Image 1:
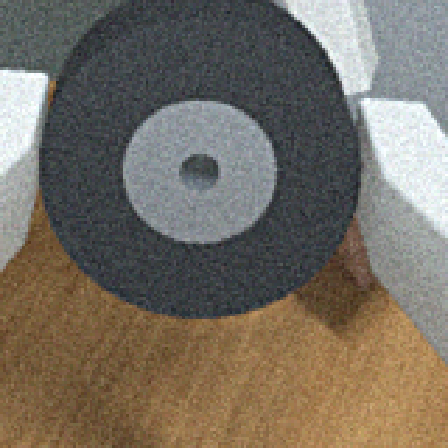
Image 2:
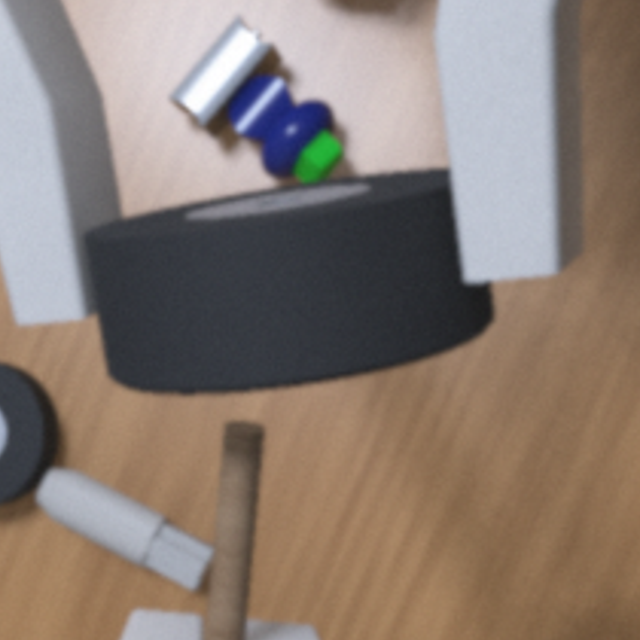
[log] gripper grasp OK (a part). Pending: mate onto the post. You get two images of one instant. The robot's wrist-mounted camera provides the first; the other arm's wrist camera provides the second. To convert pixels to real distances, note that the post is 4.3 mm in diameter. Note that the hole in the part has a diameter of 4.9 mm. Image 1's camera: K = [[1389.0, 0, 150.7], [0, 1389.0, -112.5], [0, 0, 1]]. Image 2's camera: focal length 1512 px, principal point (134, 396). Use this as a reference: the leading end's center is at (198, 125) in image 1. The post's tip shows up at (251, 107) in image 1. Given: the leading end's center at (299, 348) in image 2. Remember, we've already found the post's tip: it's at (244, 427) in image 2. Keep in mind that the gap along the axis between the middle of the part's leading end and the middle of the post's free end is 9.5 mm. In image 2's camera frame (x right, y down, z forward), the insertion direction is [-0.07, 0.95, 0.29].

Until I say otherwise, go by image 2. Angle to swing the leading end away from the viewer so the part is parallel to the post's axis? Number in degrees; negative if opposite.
4
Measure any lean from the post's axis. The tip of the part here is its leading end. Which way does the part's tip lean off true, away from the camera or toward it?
Toward
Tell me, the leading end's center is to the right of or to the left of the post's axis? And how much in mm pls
right, 4.8 mm
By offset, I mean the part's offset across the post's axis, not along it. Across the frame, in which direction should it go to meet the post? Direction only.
left
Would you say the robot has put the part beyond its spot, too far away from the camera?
No
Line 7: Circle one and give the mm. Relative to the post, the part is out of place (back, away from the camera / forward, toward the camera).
Forward, toward the camera, 1.9 mm
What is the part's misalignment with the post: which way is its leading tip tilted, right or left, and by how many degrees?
Right, 14 degrees
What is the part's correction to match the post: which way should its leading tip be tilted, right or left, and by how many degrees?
Left, 14 degrees
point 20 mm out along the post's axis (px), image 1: (218, 164)
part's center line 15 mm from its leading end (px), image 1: (199, 172)
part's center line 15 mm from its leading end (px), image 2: (277, 202)
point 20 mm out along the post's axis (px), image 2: (262, 239)
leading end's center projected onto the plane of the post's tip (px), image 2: (290, 437)
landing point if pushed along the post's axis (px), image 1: (214, 100)
